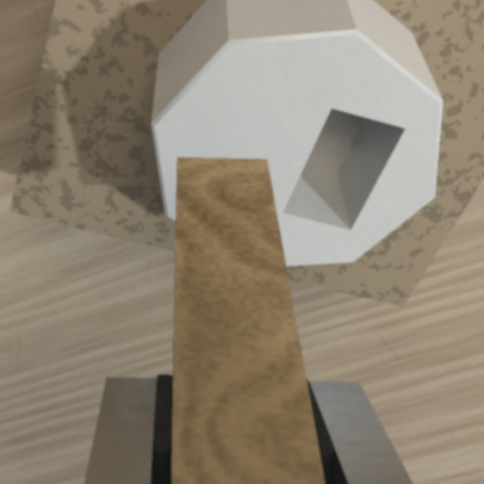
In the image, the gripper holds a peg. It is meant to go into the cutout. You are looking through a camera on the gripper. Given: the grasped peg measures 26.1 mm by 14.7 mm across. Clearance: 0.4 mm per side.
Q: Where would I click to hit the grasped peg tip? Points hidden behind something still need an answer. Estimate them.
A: (218,223)
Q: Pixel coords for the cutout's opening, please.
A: (341,172)
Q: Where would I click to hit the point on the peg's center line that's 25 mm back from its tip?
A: (224,319)
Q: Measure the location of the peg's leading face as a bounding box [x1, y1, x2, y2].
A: [176, 158, 263, 282]
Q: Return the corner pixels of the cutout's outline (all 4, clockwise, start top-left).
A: (331,108), (405,128), (350,230), (282,212)
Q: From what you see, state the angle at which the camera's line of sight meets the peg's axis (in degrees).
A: 34
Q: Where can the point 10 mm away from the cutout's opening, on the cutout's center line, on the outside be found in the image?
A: (348,202)
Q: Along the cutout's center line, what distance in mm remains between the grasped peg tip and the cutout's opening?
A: 27 mm
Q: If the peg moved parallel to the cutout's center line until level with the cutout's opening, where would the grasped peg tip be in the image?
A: (217,136)
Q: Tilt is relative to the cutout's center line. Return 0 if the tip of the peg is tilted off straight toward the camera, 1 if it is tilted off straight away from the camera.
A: 1
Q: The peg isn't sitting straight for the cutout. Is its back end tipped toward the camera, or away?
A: Toward
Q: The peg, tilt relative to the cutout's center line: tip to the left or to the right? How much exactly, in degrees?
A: 2 deg left
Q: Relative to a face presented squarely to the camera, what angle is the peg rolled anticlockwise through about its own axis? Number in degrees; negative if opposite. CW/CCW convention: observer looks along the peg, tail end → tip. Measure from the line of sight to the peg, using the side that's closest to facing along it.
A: -6
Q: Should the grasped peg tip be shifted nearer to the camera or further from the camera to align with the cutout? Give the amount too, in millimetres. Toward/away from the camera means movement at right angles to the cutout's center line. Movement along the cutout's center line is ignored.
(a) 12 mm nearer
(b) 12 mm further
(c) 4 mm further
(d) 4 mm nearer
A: b
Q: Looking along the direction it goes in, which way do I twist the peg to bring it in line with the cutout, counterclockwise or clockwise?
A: Twist it 15° clockwise.
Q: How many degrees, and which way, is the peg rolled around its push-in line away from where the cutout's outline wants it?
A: 15° counterclockwise.
